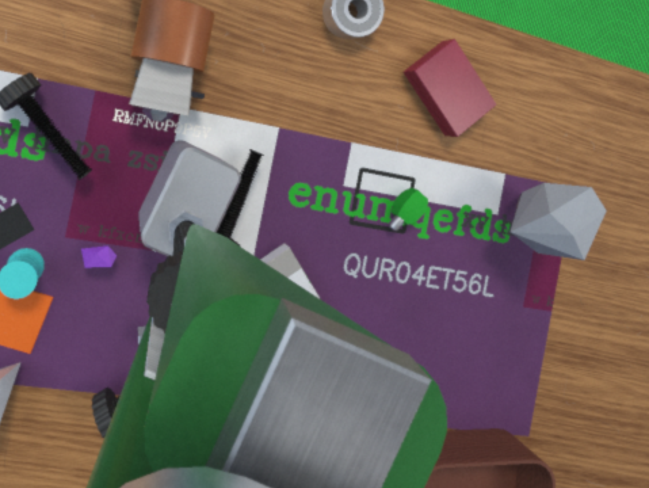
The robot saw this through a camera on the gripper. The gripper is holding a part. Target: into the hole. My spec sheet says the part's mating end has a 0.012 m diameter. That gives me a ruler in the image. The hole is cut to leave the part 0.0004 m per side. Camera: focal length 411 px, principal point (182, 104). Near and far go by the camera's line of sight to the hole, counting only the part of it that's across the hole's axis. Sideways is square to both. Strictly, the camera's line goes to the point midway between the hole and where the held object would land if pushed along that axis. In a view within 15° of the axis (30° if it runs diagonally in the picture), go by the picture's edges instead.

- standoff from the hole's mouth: 22 mm
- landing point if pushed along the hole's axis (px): (179, 220)
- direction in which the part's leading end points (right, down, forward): [0.00, -0.02, 1.00]
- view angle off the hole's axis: 20°
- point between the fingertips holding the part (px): (188, 281)

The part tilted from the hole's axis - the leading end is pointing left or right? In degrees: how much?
Unclear from this view: probably between 11° left and 20° right. A closer look or another angle would help.
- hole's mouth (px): (186, 231)
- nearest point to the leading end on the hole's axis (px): (192, 243)

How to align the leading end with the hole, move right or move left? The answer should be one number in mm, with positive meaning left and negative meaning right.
-1
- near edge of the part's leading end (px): (180, 222)

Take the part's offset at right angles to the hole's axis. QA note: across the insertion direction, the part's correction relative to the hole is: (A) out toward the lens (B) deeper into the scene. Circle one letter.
B

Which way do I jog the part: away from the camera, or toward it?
away
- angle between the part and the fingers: 0°
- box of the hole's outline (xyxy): [175, 220, 197, 241]
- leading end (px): (185, 232)
